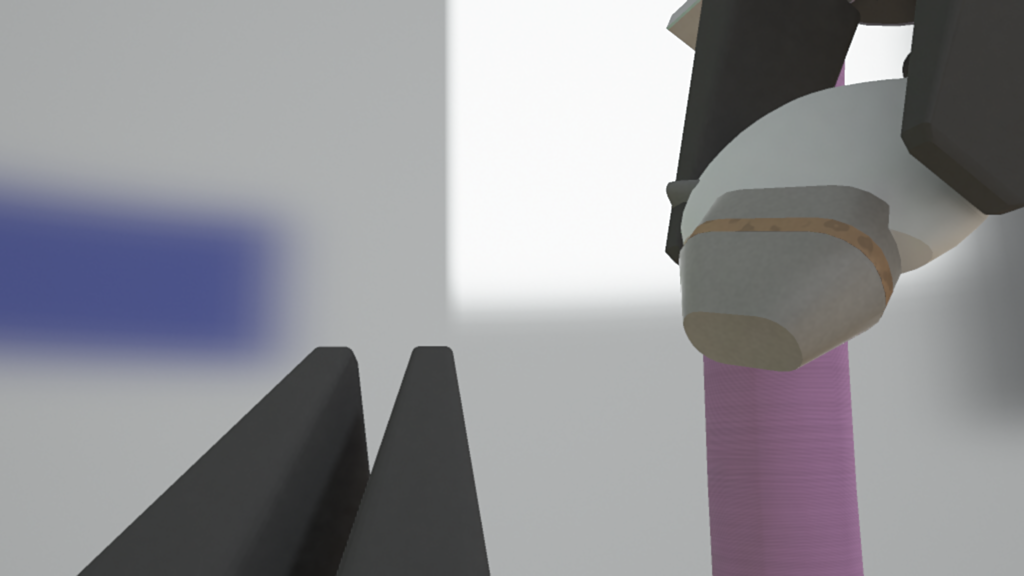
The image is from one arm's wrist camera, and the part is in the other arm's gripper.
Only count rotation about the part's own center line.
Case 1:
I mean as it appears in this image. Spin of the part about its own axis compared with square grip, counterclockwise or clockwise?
Clockwise
